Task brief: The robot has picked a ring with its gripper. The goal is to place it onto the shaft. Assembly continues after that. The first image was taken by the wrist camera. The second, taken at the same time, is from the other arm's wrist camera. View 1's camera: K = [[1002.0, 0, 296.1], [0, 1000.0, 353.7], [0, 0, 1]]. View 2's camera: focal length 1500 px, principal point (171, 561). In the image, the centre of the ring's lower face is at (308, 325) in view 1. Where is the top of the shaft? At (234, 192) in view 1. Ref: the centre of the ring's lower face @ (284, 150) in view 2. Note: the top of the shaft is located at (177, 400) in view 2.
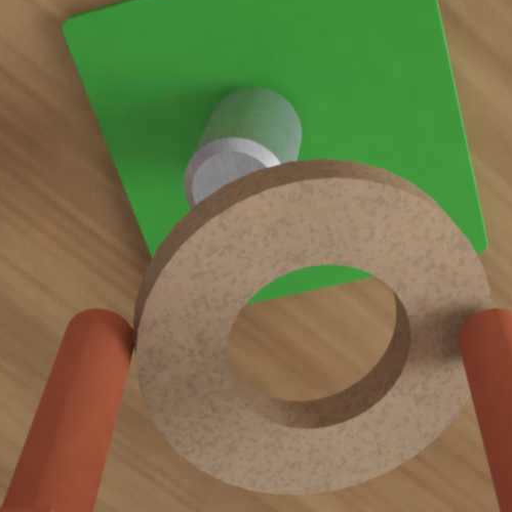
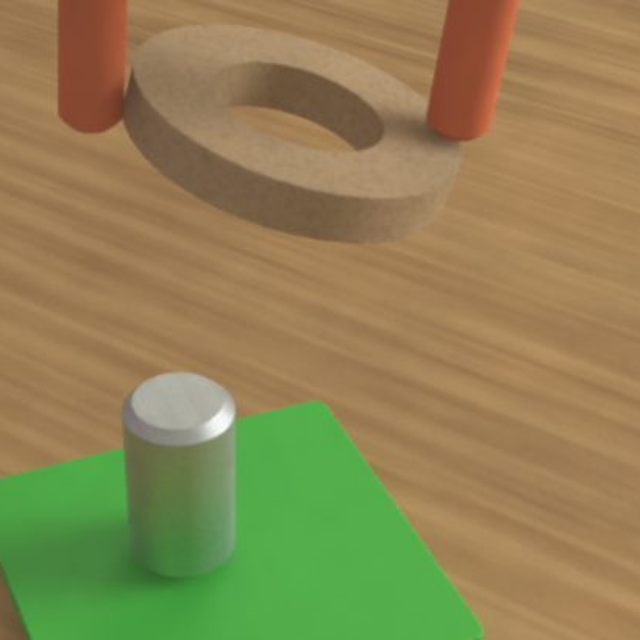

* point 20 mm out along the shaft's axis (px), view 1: (219, 236)
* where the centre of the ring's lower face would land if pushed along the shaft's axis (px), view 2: (277, 397)
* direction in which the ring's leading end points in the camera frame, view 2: [-0.25, 0.72, 0.65]
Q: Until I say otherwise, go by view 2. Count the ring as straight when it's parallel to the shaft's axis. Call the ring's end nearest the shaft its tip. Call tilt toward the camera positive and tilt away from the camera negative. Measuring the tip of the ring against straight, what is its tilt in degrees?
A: +2°
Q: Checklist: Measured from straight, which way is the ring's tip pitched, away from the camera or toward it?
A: The tip is pitched 2° toward the camera.
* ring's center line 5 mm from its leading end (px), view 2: (294, 121)
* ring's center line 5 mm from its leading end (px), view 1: (315, 341)
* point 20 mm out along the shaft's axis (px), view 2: (175, 306)
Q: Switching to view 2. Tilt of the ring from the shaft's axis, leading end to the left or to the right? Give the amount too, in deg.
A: left, 16°
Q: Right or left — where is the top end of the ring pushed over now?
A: It is pushed over to the right.
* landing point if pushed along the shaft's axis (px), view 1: (327, 198)
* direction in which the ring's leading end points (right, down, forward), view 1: [-0.19, -0.50, 0.84]
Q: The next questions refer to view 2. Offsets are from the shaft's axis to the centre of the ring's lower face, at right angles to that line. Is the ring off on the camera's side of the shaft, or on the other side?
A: the other side
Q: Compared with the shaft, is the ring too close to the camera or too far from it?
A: Too far
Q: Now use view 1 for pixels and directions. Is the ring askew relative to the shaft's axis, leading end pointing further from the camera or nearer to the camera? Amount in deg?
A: further, 5°
